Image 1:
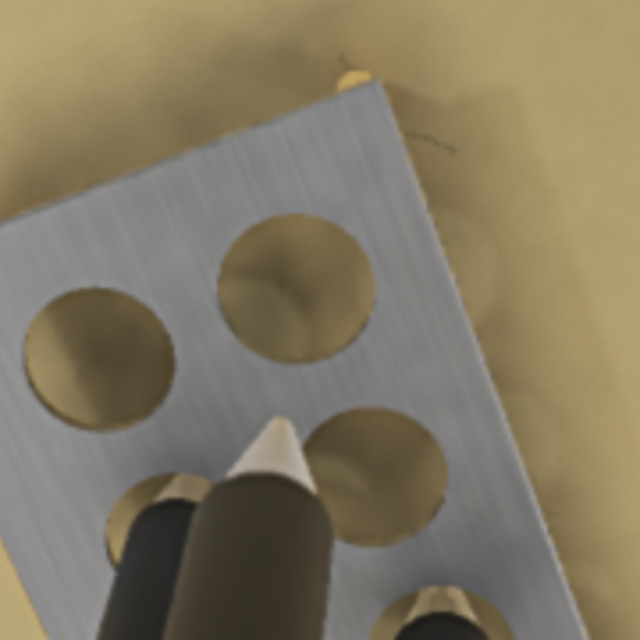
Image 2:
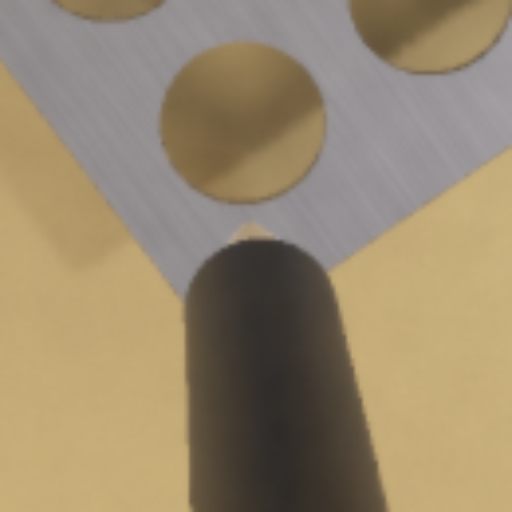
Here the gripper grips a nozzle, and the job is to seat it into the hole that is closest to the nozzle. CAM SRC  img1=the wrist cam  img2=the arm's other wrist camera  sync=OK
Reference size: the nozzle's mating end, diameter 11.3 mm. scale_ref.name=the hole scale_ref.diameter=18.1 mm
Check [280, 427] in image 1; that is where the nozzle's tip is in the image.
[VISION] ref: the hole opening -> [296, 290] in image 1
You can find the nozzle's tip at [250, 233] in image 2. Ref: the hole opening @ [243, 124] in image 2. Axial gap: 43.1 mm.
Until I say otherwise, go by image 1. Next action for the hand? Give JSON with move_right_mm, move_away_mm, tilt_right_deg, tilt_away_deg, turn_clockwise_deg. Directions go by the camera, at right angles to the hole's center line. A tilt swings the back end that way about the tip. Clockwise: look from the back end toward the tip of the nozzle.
{"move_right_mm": -0.9, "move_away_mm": 0.5, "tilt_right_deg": 0, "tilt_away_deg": 0, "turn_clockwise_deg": 0}
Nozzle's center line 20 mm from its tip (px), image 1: [266, 512]
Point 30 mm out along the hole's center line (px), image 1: [279, 383]
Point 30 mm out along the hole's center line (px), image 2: [253, 192]
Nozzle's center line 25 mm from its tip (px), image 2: [260, 312]
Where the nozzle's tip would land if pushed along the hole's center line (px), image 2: [235, 129]
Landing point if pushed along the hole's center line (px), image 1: [304, 287]
